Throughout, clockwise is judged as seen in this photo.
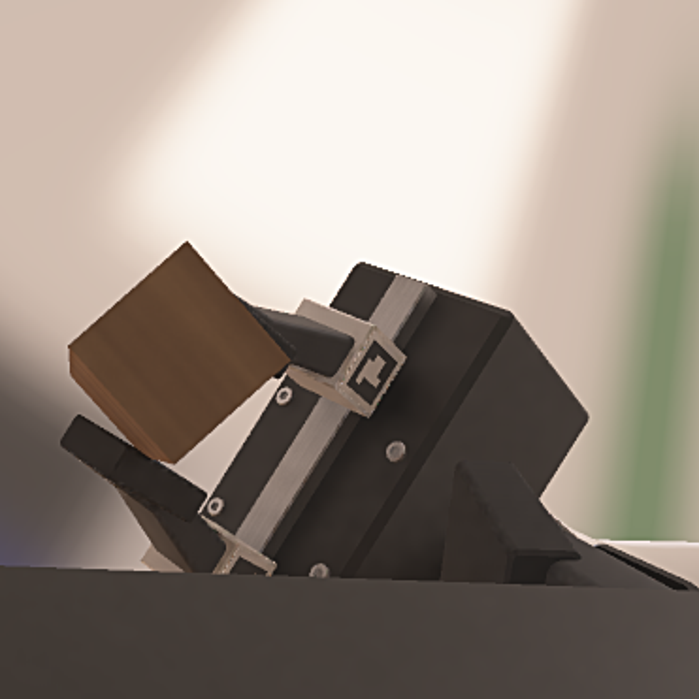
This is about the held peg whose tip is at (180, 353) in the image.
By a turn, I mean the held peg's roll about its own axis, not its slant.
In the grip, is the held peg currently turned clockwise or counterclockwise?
Clockwise
